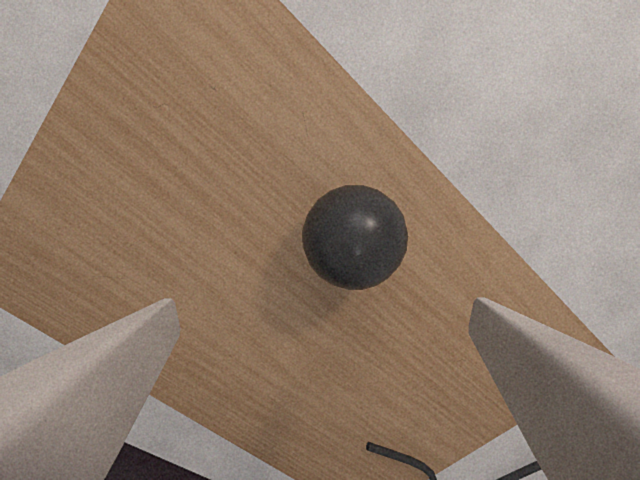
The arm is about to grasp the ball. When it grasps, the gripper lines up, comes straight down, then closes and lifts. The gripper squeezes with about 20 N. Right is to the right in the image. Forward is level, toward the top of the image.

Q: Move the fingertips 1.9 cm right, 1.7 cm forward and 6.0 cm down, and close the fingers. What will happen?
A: It's held firmly, and lifts cleanly.

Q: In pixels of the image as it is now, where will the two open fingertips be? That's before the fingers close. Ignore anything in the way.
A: (257, 221) and (461, 220)

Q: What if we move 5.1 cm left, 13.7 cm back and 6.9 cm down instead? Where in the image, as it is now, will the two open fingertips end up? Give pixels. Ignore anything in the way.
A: (182, 415) and (327, 415)

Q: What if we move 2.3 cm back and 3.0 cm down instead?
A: (212, 318) and (434, 317)

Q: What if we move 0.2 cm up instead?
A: (175, 319) and (473, 318)

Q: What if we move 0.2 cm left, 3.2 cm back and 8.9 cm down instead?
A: (240, 277) and (400, 276)

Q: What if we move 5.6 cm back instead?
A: (199, 422) and (447, 423)

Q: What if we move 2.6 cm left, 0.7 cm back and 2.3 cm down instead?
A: (145, 298) and (387, 297)

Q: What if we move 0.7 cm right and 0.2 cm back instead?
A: (197, 320) and (489, 319)

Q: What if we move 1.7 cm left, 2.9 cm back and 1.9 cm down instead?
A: (169, 343) and (404, 342)
